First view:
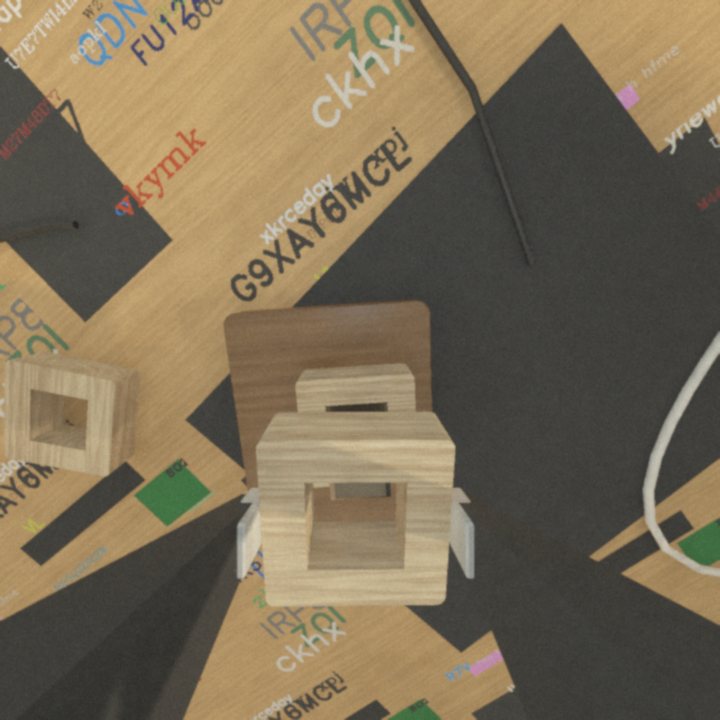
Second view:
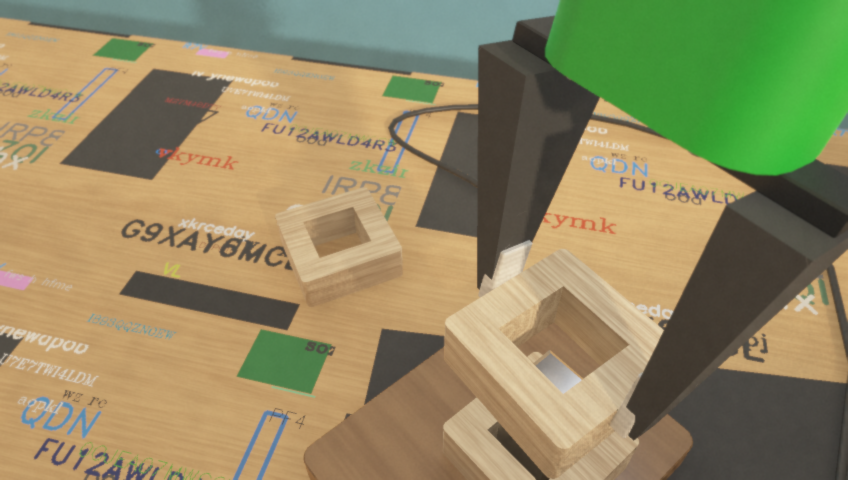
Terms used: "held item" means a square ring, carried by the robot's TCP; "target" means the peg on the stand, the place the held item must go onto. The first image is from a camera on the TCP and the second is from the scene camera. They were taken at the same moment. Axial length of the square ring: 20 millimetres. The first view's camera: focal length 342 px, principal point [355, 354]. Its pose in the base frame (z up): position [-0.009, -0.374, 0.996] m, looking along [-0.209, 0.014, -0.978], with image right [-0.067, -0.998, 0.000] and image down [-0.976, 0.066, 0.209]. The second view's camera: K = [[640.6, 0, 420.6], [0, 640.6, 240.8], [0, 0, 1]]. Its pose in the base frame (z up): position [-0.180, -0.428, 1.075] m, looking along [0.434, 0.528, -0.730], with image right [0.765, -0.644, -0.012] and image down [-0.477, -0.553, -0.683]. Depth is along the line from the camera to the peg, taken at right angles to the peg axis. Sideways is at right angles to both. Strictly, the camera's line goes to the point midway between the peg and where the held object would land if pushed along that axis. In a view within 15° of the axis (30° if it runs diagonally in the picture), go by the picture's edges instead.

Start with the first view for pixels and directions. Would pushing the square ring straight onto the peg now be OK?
No. Twist the square ring 3.9 deg counterclockwise, as seen from its rear end. Then guide it straight on.
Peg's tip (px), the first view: [359, 474]
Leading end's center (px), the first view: [355, 485]
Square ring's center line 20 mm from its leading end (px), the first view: [355, 526]
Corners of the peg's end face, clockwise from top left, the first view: [331, 452], [383, 449], [386, 495], [335, 498]
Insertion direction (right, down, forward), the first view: [0.00, -0.21, 0.98]
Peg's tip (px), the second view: [552, 386]
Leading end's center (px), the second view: [553, 371]
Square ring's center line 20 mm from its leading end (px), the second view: [563, 336]
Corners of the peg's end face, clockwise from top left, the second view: [513, 383], [550, 353], [592, 389], [555, 422]
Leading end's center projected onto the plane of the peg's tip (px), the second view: [550, 382]
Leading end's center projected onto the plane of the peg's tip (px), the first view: [355, 473]
